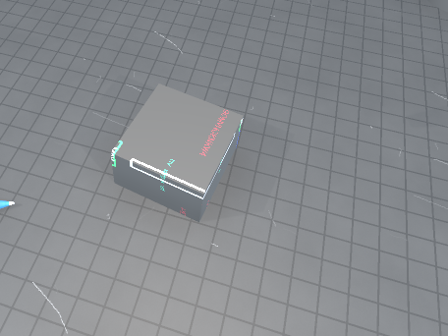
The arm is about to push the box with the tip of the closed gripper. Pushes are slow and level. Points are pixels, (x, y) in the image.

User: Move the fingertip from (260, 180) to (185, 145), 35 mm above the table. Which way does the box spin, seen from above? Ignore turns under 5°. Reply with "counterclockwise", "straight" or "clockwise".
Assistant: straight
